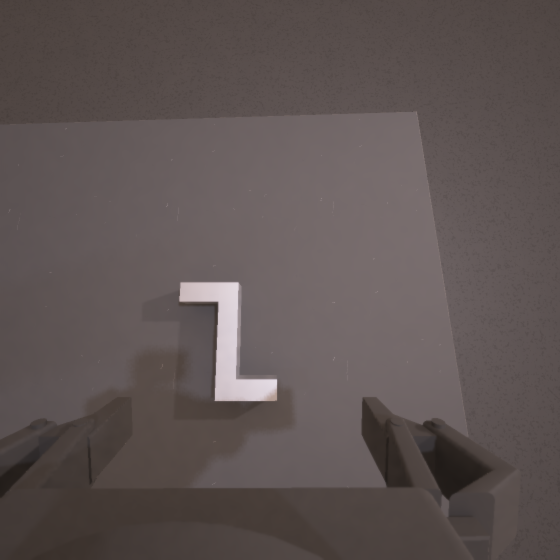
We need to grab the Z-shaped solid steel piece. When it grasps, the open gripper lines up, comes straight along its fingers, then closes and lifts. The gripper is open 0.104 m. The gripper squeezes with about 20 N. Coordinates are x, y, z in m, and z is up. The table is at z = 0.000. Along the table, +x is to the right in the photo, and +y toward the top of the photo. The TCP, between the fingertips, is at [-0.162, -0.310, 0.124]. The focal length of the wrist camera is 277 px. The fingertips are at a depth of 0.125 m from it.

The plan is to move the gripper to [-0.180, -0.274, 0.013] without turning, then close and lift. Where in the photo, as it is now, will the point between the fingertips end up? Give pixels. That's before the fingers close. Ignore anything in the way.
[241, 334]

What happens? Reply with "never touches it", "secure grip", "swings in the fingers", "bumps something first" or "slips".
secure grip

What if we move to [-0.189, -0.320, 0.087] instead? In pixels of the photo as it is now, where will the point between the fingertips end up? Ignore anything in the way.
[207, 415]

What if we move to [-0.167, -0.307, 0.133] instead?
[234, 416]

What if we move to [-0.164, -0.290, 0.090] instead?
[250, 363]

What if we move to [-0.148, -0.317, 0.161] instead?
[279, 473]

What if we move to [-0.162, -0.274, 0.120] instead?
[250, 334]

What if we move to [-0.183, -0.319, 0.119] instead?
[202, 433]

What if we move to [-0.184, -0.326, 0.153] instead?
[172, 492]

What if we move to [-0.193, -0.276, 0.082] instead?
[206, 339]
